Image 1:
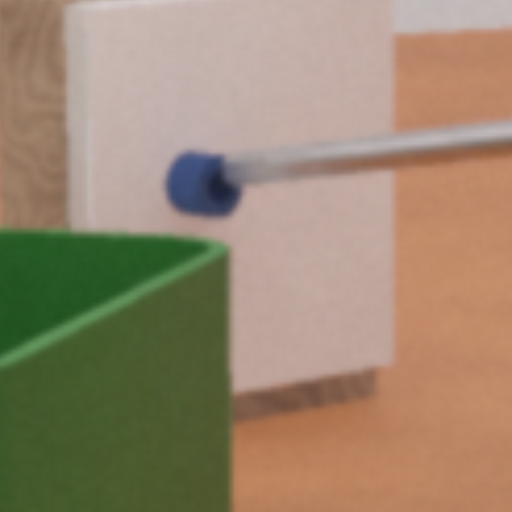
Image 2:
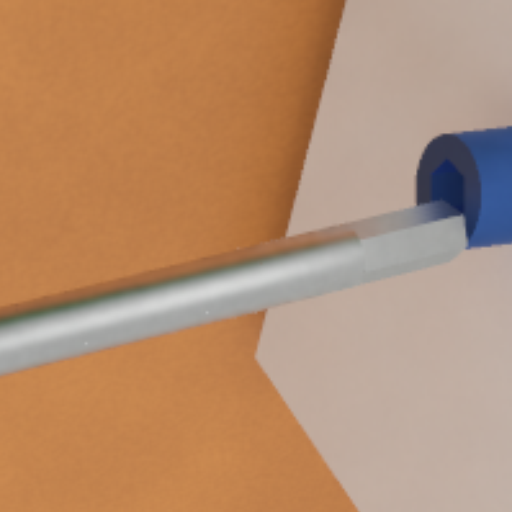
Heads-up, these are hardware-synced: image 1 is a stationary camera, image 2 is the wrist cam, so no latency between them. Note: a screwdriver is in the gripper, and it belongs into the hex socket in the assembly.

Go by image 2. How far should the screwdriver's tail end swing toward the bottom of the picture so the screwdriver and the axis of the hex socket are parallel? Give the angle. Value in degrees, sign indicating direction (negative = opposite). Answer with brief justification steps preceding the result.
Leading end at [449, 230]
30 mm back along its center line: [122, 311]
If it were straight, that would be at [95, 273]
The difference has a component of 39.8 px toward the bottom of the picture
At about 12.97 px/mm, that's 39.8 / 12.97 = 3.1 mm
Its tail end leans asin(3.1 / 30) = 6° that way, so its leading end points toward the top of the picture
Final answer: -6
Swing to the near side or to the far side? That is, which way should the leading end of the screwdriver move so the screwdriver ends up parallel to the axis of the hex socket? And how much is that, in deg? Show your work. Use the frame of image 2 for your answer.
If it were straight, the screwdriver would be seen about 59° from end-on
It's seen about 52° from end-on
Its tail end leans 59 - 52 = 7° to the near side, so its leading end points to the far side
Final answer: near side, 7°
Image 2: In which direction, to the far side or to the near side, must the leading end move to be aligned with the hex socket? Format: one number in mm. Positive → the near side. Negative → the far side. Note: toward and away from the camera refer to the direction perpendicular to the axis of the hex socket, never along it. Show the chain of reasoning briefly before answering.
Image 2: leading end at [449, 230], hex socket at [447, 192]
Image 1: leading end at [232, 169], hex socket at [220, 187]
Let g be the gap along the axis, d the offset away from image 2's camera, and s the offset downward in image 2
s ≈ 3.0 mm
In image 2 it looks 0.0 mm out along the axis: 0.85 g + 0.52 d - 0.01 s = 0.0
In image 1 it looks -2.8 mm across the axis (down is positive): 0.67 d - 0.75 s = -2.8
Solving: g = 0.5 mm, d = -0.8 mm
Final answer: -0.8
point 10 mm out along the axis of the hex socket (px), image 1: [266, 193]
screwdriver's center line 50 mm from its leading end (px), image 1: [472, 142]
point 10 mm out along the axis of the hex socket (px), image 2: [331, 206]
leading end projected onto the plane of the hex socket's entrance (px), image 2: [455, 229]
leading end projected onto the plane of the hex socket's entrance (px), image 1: [229, 169]
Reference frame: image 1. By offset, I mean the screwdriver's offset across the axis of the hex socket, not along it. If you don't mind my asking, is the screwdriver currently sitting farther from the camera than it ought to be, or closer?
farther
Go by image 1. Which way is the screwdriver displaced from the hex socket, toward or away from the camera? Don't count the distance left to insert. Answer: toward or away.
away
